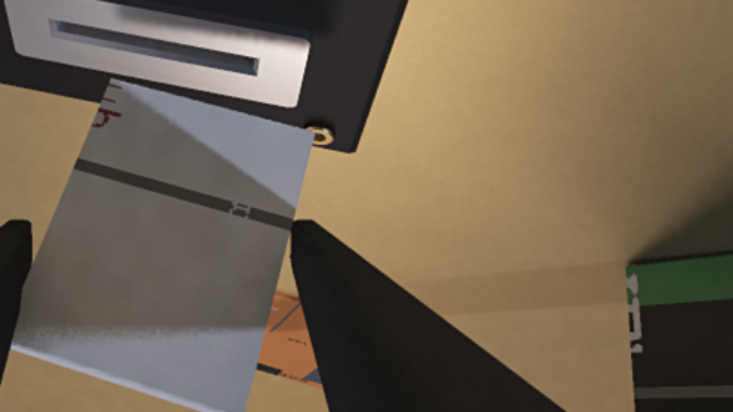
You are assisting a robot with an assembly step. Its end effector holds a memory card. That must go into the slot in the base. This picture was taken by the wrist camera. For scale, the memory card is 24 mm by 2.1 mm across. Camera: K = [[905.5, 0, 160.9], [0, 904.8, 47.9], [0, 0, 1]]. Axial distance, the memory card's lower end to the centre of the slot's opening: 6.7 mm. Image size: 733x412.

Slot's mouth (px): (152, 47)
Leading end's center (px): (211, 108)
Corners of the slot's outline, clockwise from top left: (53, 22), (254, 60), (252, 72), (55, 35)
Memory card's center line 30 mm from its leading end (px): (125, 361)
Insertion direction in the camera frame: [0.23, -0.79, 0.57]
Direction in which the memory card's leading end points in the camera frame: [0.30, -0.77, 0.56]
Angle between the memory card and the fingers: 46°
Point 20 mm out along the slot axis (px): (108, 194)
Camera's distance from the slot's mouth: 10.8 cm
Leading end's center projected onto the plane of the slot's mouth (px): (222, 61)
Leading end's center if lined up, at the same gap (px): (138, 93)
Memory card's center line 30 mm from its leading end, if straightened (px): (148, 368)
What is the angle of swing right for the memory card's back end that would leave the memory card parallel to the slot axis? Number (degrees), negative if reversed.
+4
